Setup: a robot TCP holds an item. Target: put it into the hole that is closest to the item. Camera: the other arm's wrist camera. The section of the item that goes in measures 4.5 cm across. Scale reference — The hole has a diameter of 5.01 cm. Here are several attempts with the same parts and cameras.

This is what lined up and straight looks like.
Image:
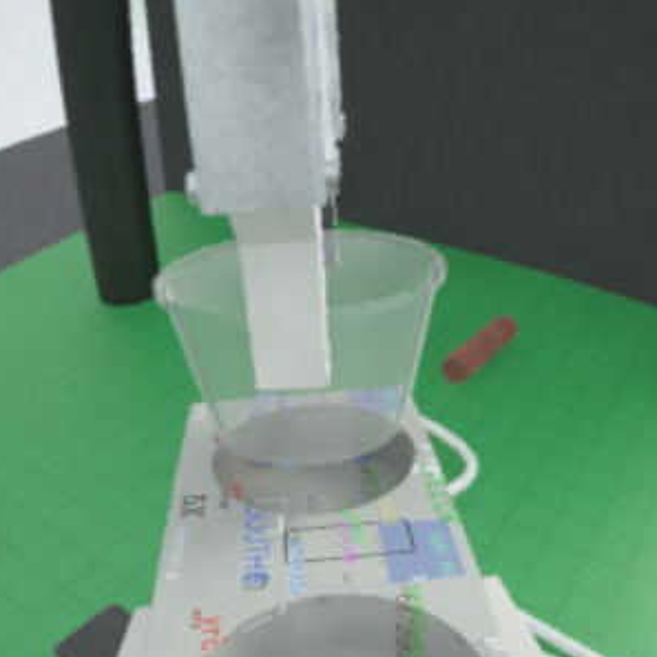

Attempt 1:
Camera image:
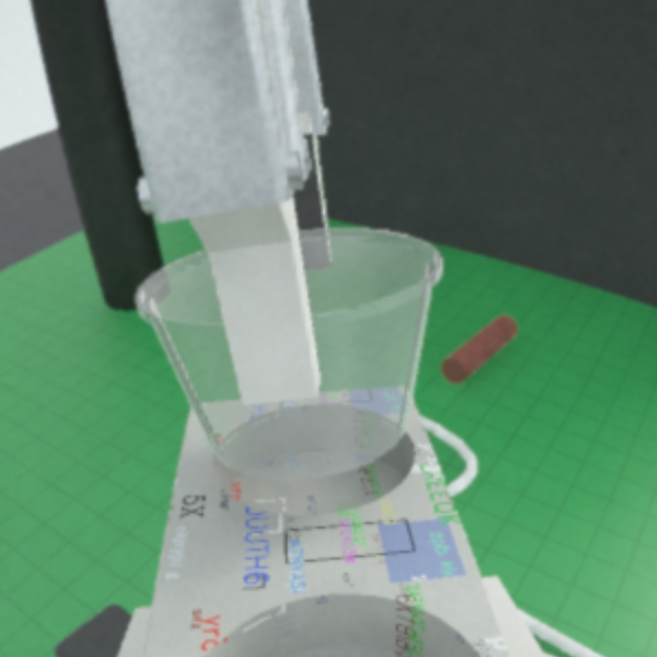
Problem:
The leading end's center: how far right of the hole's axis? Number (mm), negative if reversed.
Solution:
-0.6
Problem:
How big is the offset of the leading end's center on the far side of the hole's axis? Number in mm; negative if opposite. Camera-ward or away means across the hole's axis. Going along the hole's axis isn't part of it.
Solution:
-7.1
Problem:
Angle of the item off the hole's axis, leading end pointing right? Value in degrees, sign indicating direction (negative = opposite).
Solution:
2.8
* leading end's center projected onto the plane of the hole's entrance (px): (311, 469)

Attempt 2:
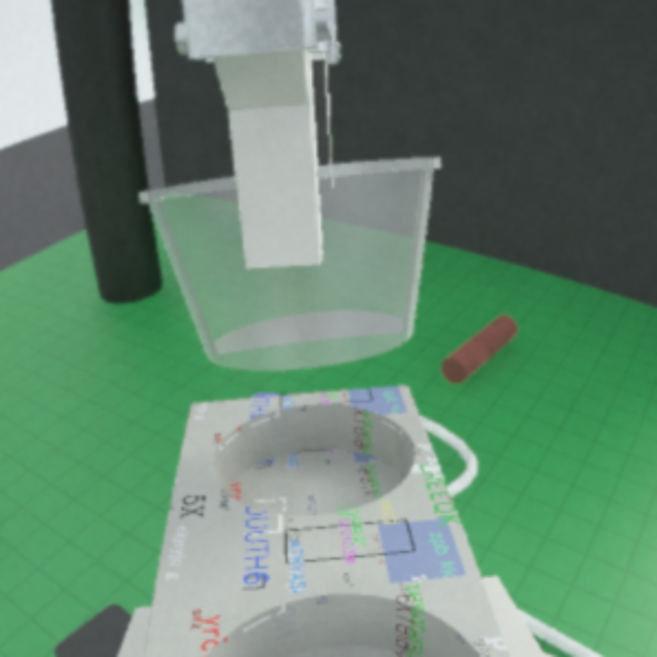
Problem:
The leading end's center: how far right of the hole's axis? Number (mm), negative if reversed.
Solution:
1.1
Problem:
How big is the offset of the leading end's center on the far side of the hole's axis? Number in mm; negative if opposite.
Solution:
-2.8
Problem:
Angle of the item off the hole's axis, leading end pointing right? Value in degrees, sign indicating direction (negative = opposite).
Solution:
2.5
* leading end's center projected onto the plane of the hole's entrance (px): (317, 458)

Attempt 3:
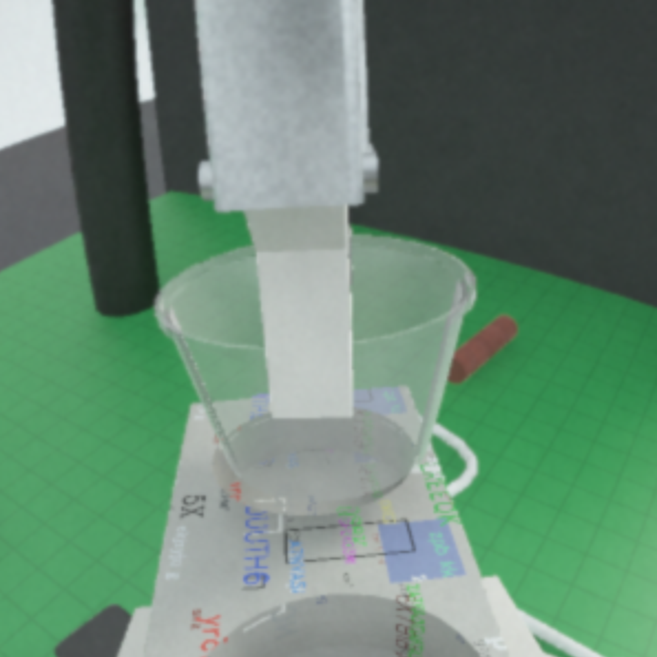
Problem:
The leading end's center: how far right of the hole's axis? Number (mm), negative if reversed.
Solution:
3.5
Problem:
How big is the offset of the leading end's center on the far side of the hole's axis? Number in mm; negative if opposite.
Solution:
-12.0
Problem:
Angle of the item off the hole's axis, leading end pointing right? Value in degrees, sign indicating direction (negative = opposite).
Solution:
0.9
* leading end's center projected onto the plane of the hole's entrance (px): (329, 479)

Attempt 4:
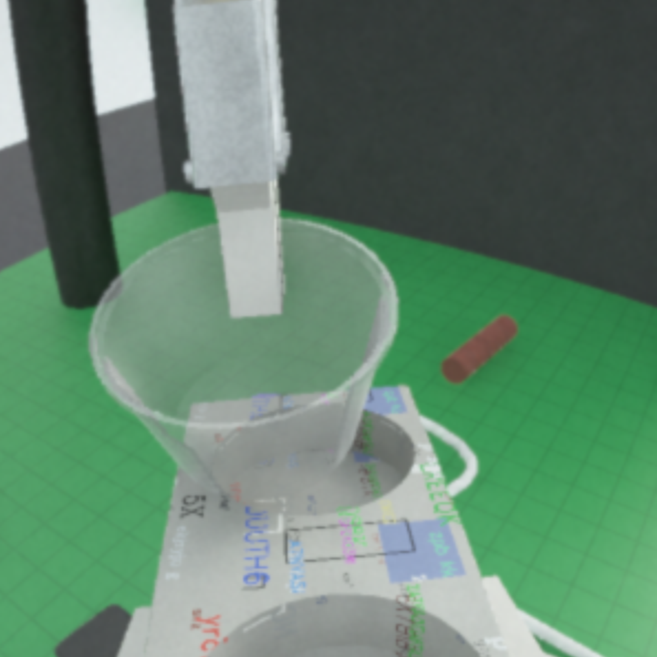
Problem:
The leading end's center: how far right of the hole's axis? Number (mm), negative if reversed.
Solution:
-11.3
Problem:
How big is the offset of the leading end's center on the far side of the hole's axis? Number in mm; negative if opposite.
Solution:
1.2
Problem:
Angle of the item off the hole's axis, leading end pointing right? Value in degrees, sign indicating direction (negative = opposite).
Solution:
2.1
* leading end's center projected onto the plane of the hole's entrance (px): (266, 454)
